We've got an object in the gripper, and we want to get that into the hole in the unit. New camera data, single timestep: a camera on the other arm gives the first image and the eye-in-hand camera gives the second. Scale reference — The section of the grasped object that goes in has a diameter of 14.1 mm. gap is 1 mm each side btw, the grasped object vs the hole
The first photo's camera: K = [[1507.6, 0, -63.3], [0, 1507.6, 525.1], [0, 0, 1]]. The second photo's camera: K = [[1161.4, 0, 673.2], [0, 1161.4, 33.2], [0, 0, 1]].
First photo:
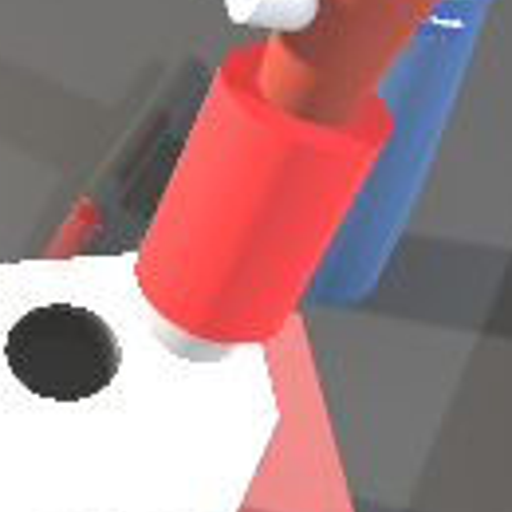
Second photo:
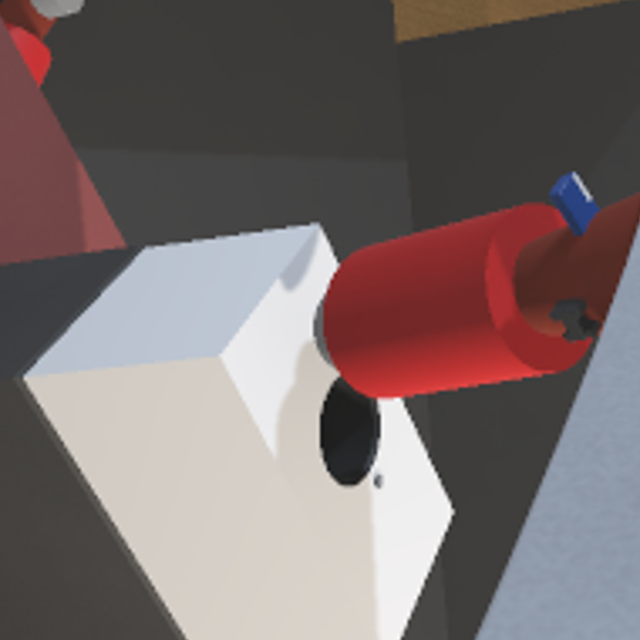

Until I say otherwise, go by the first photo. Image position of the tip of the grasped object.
(189, 332)
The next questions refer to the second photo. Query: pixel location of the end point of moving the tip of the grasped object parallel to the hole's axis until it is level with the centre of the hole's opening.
(315, 331)
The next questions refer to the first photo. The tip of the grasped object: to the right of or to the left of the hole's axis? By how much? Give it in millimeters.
17 mm right
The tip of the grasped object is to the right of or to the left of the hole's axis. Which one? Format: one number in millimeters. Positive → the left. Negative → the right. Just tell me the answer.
-17
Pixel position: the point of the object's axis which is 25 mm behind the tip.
(256, 195)
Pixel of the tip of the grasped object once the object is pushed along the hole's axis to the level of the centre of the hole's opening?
(182, 355)
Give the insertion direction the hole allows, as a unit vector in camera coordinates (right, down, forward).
[-0.03, 0.46, 0.89]
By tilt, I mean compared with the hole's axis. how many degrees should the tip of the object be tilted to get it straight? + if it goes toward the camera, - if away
-16°
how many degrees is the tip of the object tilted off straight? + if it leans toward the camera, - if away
+16°
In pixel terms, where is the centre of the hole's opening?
(63, 351)
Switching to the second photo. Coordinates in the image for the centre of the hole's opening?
(351, 428)
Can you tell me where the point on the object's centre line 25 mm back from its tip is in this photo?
(463, 303)
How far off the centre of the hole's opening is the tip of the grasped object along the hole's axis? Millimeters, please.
6 mm
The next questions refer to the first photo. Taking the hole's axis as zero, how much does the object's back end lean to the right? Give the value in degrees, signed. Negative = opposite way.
8
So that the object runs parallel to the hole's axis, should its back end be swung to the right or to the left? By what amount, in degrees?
8 degrees left
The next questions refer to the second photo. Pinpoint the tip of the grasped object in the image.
(349, 327)
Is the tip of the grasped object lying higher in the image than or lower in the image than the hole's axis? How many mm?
15 mm higher
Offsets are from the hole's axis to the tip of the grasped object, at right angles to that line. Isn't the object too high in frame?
Yes
